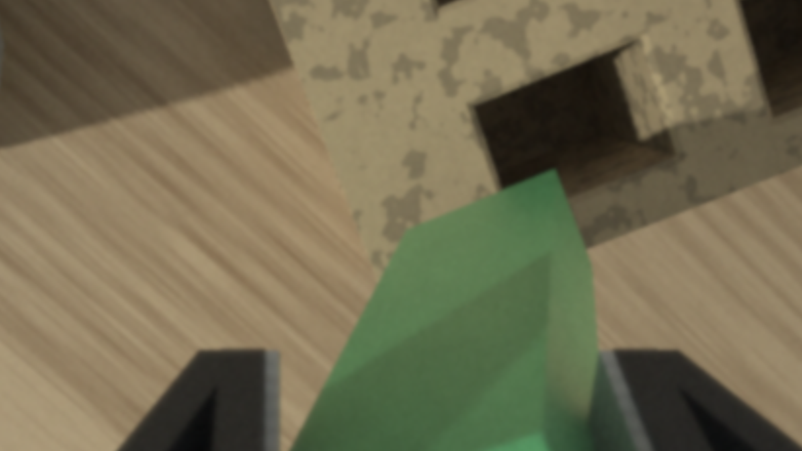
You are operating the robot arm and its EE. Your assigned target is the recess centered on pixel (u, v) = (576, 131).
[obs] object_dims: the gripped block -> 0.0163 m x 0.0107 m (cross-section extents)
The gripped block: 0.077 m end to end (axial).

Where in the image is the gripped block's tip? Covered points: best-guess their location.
(498, 247)

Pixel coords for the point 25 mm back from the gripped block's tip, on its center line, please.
(485, 309)

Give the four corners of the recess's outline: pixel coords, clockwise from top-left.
(473, 106), (642, 38), (678, 156), (513, 221)

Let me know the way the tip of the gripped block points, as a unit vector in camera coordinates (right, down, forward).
[0.20, -0.35, 0.92]

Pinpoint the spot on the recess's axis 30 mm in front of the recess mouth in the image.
(651, 153)

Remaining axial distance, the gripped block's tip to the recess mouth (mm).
Unclear when looking along the axis: roughly 6 to 22 mm. A side view would help.

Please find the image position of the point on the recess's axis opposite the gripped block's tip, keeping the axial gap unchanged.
(595, 137)

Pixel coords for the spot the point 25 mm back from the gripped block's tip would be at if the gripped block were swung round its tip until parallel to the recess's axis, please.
(544, 289)

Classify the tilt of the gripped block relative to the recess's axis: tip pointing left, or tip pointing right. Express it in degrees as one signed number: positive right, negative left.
+11

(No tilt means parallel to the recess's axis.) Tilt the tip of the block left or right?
Left

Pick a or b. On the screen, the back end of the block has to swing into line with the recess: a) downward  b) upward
b

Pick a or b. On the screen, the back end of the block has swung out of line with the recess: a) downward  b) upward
a

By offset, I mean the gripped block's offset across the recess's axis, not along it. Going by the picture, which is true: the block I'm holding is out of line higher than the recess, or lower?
lower

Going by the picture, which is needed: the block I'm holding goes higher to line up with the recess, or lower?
higher

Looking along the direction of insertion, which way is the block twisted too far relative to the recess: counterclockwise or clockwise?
counterclockwise

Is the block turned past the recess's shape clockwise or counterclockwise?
counterclockwise
